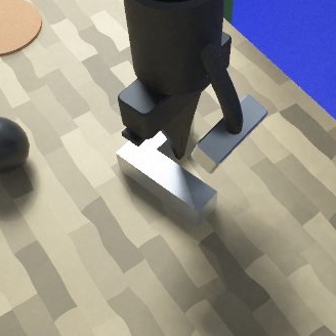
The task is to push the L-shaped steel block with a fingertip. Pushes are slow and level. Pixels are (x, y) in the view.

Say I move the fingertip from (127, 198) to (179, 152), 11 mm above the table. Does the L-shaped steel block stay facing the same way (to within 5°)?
Yes.
